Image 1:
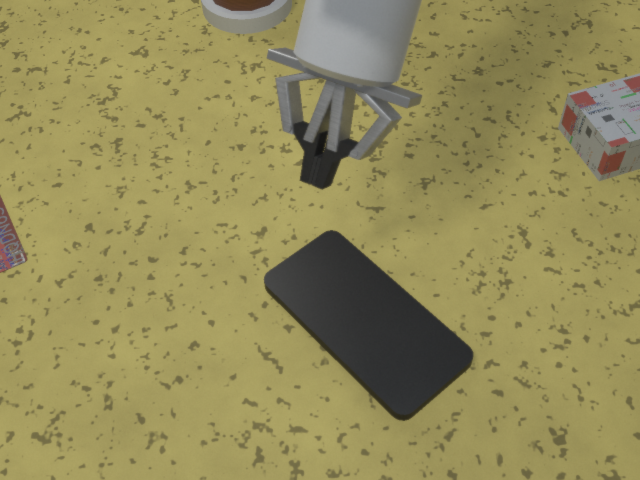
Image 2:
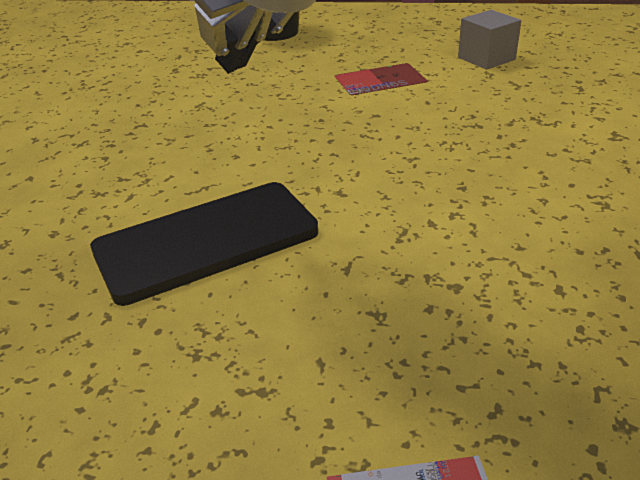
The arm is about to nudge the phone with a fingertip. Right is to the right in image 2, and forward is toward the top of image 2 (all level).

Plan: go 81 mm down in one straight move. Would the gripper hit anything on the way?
No.
